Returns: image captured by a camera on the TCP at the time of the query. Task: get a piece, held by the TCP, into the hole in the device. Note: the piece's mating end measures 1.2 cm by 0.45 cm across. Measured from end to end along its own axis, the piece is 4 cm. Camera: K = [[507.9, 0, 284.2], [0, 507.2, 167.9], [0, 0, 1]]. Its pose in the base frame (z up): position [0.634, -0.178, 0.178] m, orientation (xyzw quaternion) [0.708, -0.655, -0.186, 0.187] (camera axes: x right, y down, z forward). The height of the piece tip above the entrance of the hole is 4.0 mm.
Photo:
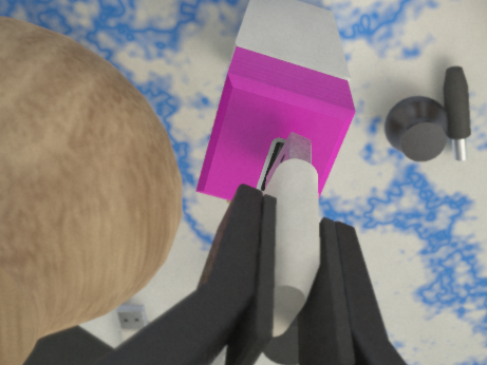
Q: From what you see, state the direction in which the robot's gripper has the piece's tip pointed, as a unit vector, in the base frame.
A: [0.02, -0.02, -1.00]
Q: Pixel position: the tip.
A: (288, 158)
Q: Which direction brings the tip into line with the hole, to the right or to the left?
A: Left
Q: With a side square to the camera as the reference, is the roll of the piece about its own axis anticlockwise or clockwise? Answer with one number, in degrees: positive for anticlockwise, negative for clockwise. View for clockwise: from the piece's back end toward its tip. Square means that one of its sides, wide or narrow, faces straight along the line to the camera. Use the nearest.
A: -22
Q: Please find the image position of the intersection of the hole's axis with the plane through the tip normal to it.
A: (279, 179)
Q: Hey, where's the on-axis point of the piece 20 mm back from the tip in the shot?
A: (284, 220)
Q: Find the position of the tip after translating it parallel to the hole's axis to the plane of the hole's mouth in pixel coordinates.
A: (288, 149)
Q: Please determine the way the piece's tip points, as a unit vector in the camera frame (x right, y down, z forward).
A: [0.04, -0.53, 0.85]
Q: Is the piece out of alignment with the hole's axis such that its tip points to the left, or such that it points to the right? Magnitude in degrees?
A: Right, 1 degree
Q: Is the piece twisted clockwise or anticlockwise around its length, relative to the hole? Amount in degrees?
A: Clockwise, 8 degrees
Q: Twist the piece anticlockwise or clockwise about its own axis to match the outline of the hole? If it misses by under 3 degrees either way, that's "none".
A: Anticlockwise
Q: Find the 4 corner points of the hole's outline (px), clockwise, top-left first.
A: (276, 140), (301, 147), (282, 196), (259, 190)
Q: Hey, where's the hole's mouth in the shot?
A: (279, 169)
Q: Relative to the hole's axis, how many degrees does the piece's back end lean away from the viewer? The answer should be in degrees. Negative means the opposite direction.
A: +1
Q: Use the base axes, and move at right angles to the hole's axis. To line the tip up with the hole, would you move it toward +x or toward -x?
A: -x
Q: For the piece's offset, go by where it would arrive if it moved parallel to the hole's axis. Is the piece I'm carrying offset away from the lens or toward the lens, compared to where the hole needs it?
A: It's offset toward the lens.
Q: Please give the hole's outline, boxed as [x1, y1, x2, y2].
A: [259, 140, 301, 196]
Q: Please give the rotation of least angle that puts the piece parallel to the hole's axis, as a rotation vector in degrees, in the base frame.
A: [1, 1, 0]
